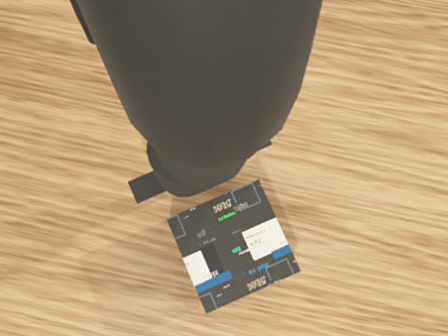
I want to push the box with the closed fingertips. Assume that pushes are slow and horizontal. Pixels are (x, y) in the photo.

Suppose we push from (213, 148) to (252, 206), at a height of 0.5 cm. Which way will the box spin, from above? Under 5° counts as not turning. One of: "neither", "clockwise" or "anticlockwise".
clockwise
